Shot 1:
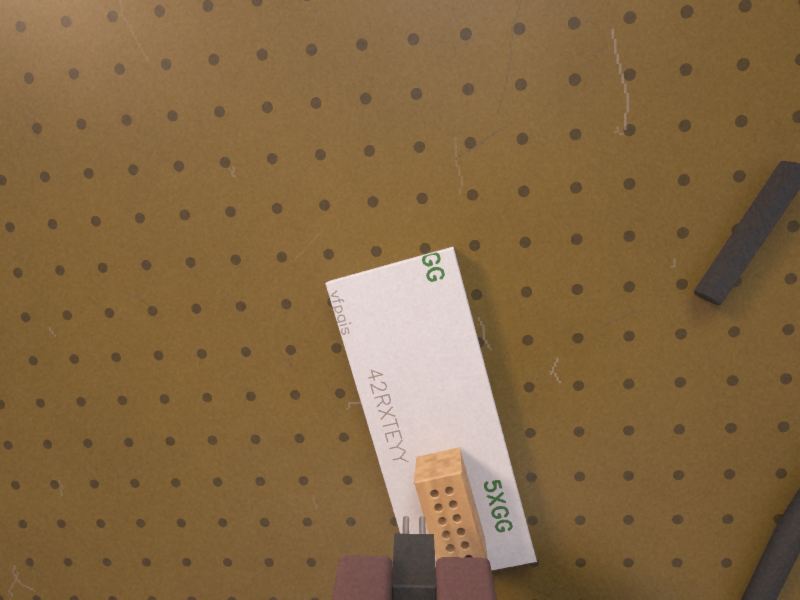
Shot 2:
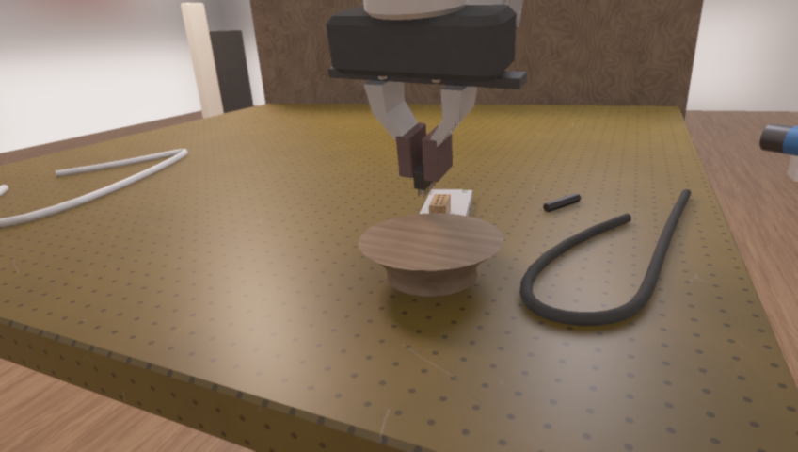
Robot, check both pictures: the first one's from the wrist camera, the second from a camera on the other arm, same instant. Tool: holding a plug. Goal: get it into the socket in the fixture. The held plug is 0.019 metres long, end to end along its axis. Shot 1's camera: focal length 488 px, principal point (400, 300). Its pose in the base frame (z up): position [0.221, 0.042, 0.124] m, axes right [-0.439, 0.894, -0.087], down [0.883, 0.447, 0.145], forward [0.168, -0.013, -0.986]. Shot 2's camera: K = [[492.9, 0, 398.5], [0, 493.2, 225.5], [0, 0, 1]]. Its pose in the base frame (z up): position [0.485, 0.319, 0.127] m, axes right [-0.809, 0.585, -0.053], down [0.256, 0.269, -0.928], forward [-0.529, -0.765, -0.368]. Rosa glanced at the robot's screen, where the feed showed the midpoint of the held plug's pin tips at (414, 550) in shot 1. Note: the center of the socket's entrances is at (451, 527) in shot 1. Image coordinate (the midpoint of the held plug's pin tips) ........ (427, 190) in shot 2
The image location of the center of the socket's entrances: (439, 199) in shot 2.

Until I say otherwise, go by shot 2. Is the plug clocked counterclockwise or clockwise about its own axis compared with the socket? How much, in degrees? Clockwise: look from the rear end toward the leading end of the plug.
Clockwise, 16°
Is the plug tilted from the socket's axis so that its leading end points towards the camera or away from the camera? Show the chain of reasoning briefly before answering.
If it were straight, the plug would be seen about 72° from end-on
It's seen about 62° from end-on
Its rear end leans 72 - 62 = 10° towards the camera, so its leading end points away from the camera
So: Away
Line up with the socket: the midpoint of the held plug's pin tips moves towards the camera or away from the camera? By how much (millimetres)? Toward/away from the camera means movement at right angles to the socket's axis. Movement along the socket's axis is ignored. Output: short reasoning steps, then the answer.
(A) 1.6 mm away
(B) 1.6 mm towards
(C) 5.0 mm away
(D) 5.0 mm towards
Shot 2: leading end at (427, 190), socket at (439, 199)
Shot 1: leading end at (414, 550), socket at (451, 527)
Let g be the gap along the axis, d the offset away from shot 2's camera, and s the offset to the right in shot 2
s ≈ -8.5 mm
In shot 2 it looks 6.2 mm out along the axis: 0.95 g + 0.32 d = 6.2
In shot 1 it looks 4.8 mm out along the axis: 0.55 g - 0.77 d - 0.32 s = 4.8
Solving: g = 6.0 mm, d = 1.6 mm
So: B
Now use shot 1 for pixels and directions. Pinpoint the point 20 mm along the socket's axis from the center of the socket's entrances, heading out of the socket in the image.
(453, 590)
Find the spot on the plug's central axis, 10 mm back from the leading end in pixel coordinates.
(414, 590)
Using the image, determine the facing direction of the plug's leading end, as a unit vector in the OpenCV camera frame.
[0.03, -0.32, 0.95]
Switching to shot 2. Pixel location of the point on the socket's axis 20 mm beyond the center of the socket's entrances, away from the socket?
(439, 170)
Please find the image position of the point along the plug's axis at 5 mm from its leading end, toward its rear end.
(426, 184)
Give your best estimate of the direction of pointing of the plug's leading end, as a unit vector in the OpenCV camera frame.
[0.08, 0.84, 0.53]
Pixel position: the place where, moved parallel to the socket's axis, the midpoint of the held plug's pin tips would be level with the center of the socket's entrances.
(427, 199)
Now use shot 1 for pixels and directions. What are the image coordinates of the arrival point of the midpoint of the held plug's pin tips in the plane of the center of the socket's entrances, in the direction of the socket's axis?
(415, 533)
